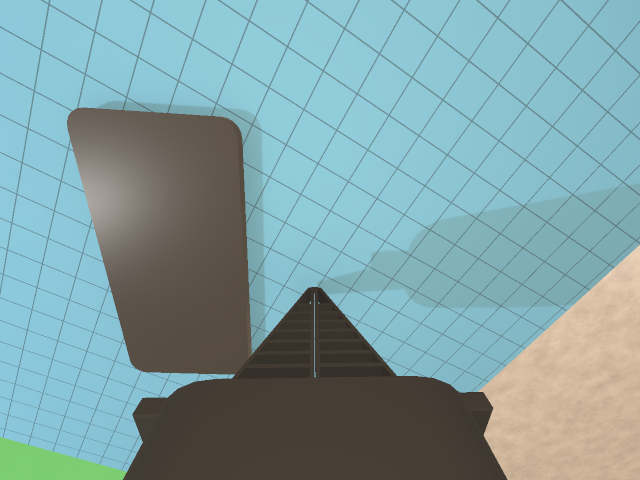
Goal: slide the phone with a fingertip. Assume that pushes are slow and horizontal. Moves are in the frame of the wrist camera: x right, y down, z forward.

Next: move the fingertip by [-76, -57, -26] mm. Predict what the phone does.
It slides, and turns counterclockwise by about 30° (seen from above).

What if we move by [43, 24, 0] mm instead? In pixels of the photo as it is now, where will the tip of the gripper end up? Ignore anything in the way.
[396, 339]
